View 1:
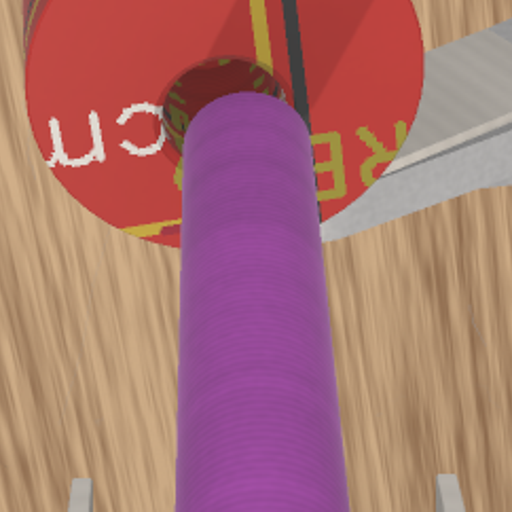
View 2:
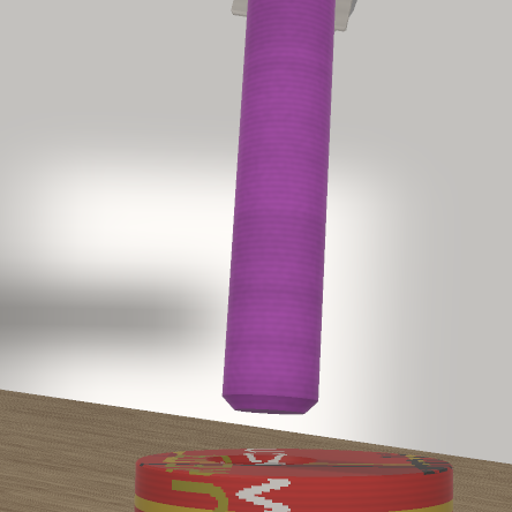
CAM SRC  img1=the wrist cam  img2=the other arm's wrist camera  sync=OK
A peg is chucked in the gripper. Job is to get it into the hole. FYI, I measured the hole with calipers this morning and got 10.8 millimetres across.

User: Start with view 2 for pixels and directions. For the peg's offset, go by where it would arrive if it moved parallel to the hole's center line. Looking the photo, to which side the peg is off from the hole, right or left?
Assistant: Right
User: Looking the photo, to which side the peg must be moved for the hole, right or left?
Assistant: Left
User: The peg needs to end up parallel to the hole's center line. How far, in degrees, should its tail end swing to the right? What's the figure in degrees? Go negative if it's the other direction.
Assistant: -2
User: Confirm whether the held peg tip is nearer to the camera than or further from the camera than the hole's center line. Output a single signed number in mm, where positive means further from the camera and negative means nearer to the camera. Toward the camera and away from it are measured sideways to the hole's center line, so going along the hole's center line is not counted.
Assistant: -1.3
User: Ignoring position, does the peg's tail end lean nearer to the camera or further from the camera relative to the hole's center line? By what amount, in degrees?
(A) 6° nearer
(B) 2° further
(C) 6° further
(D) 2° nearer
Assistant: C
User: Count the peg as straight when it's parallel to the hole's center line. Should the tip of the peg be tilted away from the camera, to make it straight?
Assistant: Yes
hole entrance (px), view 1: x=225, y=119
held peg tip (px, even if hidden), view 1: x=246, y=140
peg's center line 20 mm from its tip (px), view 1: x=252, y=275
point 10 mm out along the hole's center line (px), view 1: x=239, y=181
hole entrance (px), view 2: x=262, y=459
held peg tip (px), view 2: x=269, y=411
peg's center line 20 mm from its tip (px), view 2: x=279, y=232
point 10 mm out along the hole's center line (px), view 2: x=263, y=366
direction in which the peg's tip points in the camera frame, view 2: [-0.05, 0.97, -0.24]
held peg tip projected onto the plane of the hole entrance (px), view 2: x=268, y=460
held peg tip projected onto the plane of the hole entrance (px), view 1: x=239, y=109
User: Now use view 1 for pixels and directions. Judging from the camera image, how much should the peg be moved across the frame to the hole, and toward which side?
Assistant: 1.3 mm toward the left
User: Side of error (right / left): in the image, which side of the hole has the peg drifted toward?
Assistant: Right
